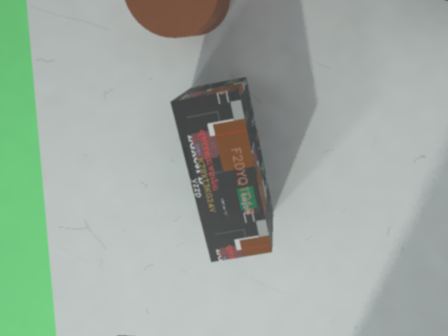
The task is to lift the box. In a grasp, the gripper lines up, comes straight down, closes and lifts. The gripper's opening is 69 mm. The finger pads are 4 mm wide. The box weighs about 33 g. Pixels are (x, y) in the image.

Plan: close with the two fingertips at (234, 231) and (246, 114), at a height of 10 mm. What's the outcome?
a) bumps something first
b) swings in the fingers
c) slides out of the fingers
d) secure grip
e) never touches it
a
